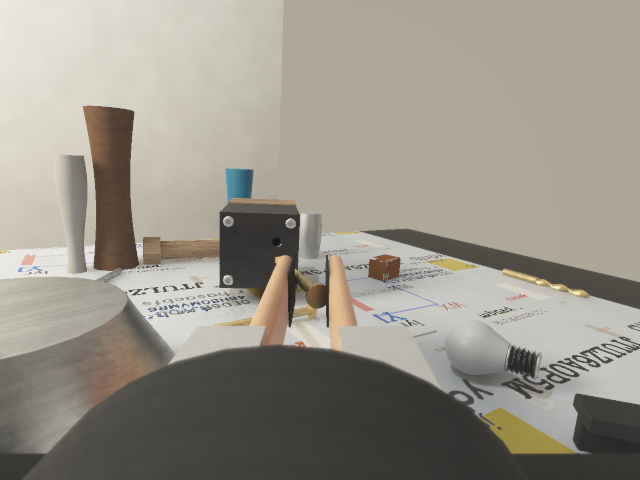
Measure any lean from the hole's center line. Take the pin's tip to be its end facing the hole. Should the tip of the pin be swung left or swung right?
It should be swung right.
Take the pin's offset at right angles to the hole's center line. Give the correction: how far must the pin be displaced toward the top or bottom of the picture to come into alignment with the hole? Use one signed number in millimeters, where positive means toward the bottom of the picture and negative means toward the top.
-3 mm
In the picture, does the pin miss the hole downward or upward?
It misses downward in the picture.
